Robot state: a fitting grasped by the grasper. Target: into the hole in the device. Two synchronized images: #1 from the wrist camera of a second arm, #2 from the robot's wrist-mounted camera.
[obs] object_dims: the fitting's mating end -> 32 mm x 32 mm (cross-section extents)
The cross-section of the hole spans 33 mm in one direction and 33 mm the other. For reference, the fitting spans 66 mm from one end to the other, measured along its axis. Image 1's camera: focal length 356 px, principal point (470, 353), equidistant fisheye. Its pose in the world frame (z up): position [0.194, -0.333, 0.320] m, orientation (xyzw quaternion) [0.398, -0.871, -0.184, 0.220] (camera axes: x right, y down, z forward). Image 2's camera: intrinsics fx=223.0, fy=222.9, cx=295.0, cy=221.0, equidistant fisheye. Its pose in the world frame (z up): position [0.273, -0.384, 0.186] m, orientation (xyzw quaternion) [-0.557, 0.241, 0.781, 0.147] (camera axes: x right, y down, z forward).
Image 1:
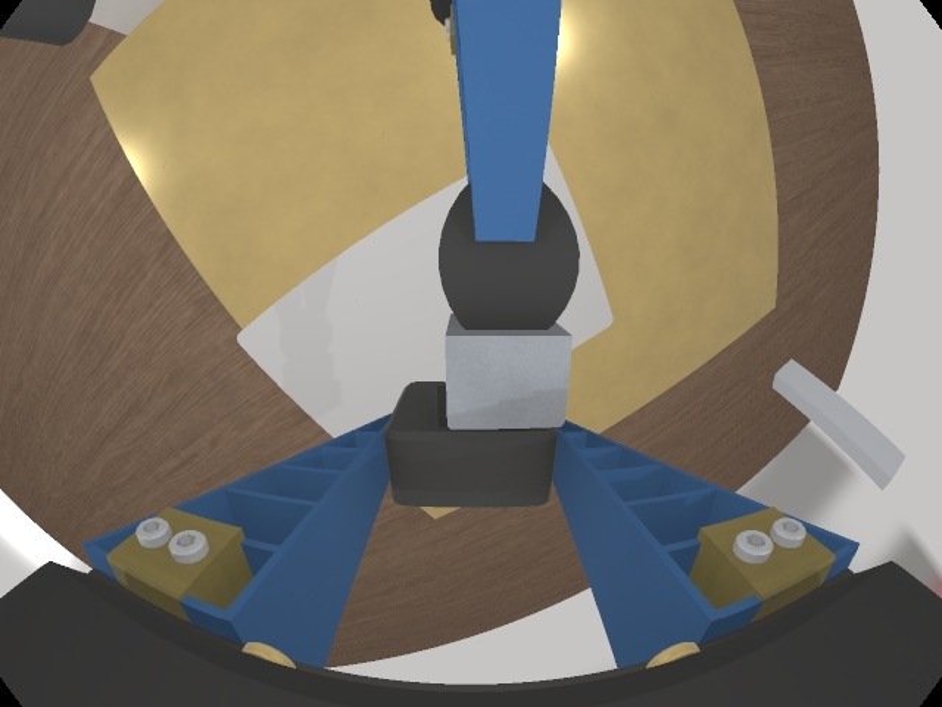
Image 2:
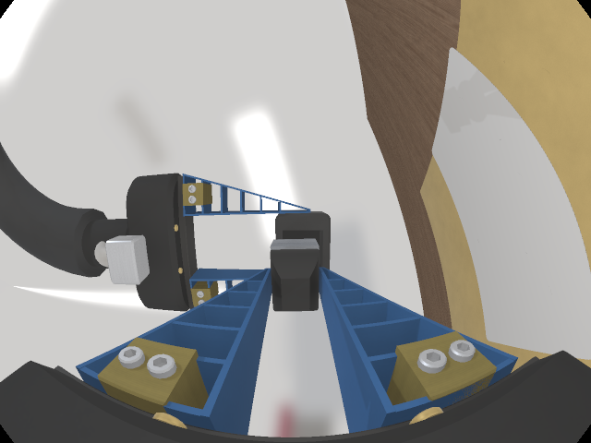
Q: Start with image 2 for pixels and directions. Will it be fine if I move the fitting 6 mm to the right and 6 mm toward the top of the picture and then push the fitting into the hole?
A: Yes. It's already straight, so go ahead.
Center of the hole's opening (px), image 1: (482, 404)
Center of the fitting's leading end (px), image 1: (501, 405)
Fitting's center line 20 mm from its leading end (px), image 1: (503, 343)
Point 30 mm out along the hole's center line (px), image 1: (483, 312)
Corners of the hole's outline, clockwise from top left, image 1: (436, 385), (525, 385), (541, 426), (426, 427)
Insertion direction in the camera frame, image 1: [0.00, 0.96, 0.28]
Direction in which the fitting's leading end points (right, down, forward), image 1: [0.00, 0.96, 0.28]
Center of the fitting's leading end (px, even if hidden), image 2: (294, 258)
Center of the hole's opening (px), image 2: (302, 250)
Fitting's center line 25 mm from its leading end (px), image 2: (295, 268)
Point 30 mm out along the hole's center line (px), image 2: (303, 261)
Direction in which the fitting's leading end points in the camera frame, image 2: [-0.01, -0.11, 0.99]
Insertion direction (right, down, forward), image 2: [-0.01, -0.11, 0.99]
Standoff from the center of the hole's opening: 2 mm
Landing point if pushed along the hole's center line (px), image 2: (294, 257)
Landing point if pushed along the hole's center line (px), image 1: (501, 411)
